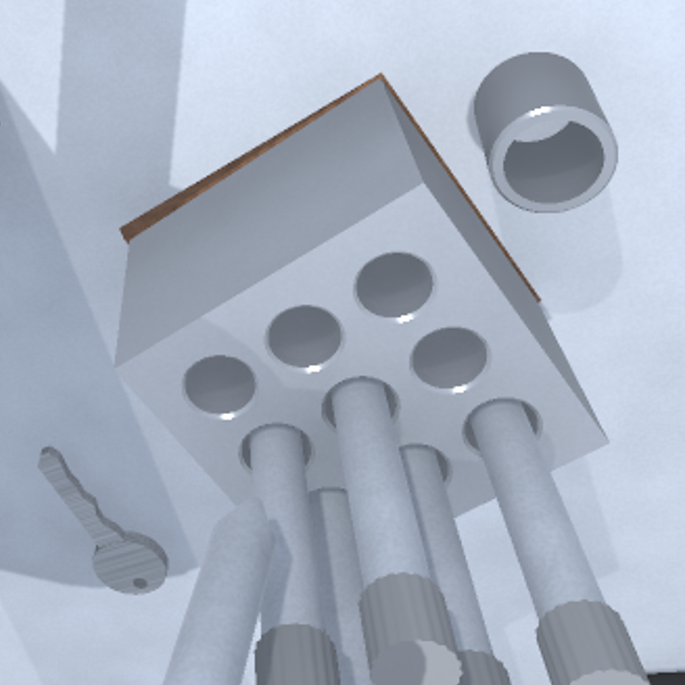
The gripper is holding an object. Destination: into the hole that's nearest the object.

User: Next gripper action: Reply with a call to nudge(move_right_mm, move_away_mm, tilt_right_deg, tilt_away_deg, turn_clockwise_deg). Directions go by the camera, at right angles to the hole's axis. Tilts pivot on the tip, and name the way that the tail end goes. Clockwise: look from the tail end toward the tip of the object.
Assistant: nudge(-4.9, -1.7, 13, 2, 0)
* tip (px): [254, 503]
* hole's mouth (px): [220, 387]
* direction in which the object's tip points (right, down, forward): [0.31, -0.42, 0.85]
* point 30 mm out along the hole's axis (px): [222, 501]
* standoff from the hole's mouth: 28.5 mm
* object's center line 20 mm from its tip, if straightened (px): [260, 599]
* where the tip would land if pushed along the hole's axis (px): [248, 394]
